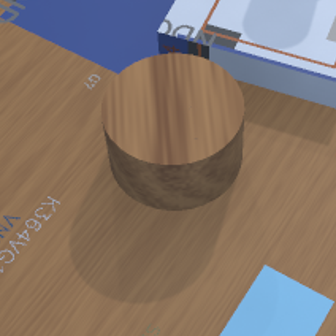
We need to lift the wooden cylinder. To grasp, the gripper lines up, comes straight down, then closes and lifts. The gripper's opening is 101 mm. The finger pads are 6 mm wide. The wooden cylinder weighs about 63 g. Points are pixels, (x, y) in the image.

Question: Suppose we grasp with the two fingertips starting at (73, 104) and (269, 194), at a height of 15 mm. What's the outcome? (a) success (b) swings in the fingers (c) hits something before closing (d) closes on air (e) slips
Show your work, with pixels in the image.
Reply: Way in: clear.
The fingers overlap it by 20 mm from their tips.
Width at the pads: 59 mm
Once gripped, the pads press on it about 10° from head-on.
Weight: about 63 g
Center of mass: (174, 131), 8 mm horizontally from the middle of where it's gripped
The pads can hold that.
Answer: a
